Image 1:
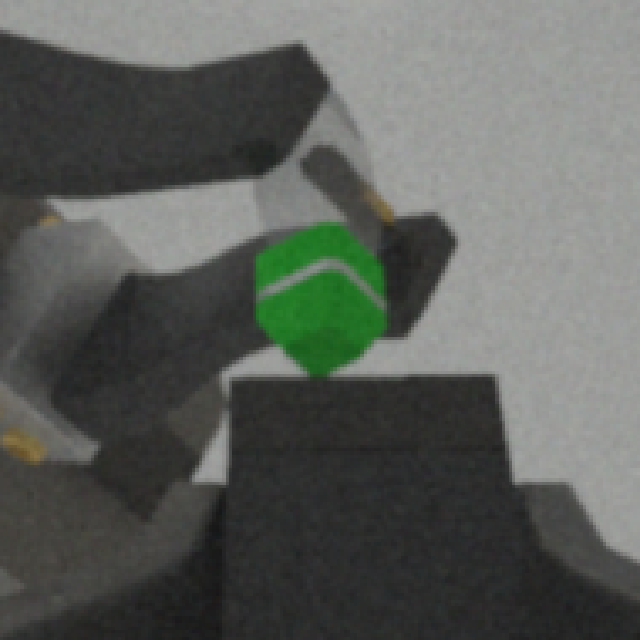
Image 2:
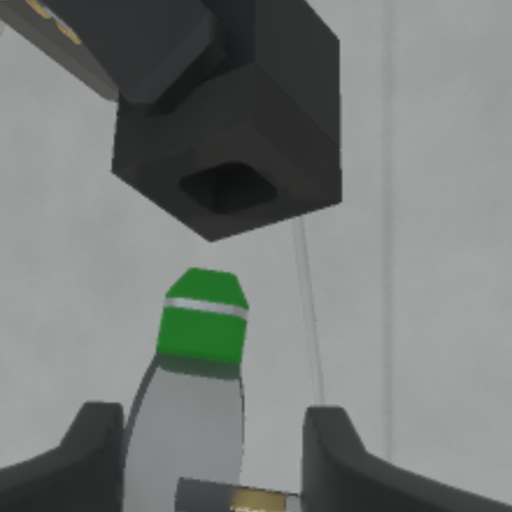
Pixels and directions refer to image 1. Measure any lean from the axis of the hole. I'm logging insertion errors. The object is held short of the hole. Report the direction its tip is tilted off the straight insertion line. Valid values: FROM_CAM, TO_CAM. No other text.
FROM_CAM
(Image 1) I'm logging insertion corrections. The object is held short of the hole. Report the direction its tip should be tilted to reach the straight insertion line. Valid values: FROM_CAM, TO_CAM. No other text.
TO_CAM
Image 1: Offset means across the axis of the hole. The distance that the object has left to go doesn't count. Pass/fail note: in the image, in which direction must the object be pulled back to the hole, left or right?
Right
